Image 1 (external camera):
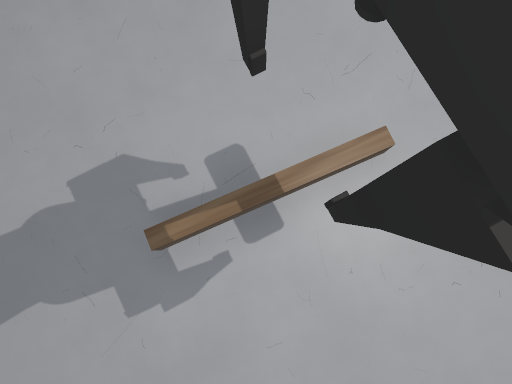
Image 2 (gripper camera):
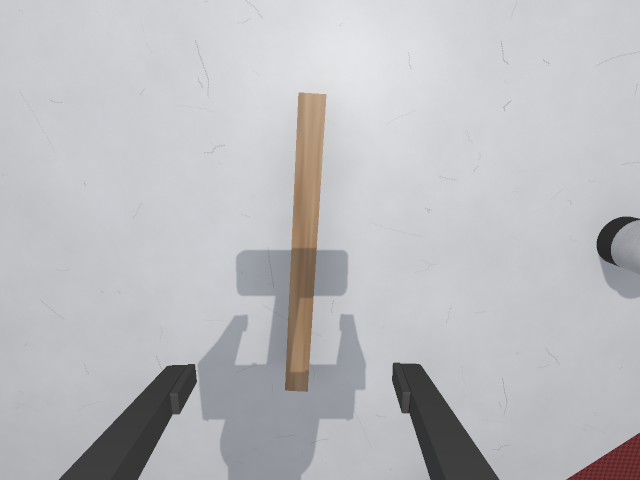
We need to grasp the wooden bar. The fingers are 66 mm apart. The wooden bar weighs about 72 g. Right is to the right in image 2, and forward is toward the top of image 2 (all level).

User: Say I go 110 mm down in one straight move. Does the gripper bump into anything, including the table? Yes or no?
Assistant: No
